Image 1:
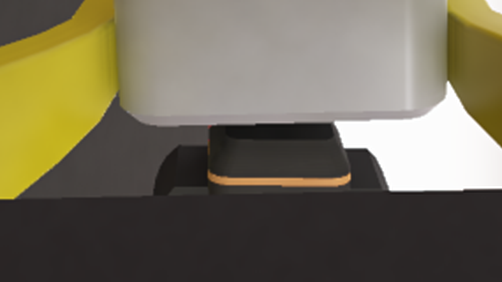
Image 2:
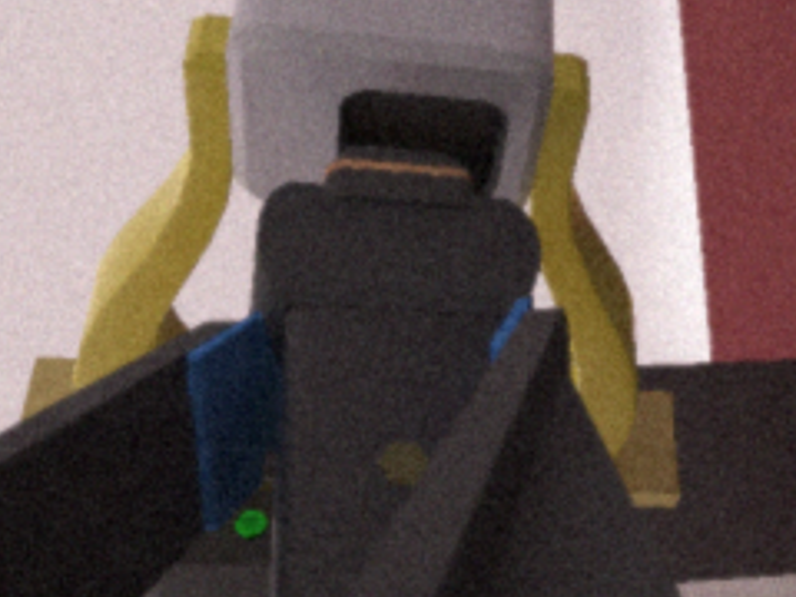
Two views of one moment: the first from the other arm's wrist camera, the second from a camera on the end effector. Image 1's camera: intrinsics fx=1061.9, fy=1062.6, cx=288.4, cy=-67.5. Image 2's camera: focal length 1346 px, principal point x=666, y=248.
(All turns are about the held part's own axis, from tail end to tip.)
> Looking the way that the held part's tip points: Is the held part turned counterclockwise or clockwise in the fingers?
clockwise
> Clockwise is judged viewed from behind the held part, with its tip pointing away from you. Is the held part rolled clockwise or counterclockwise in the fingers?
clockwise
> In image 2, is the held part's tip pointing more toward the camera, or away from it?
away
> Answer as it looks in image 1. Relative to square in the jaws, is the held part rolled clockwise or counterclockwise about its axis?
counterclockwise
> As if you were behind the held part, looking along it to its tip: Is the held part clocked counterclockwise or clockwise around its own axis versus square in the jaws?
clockwise
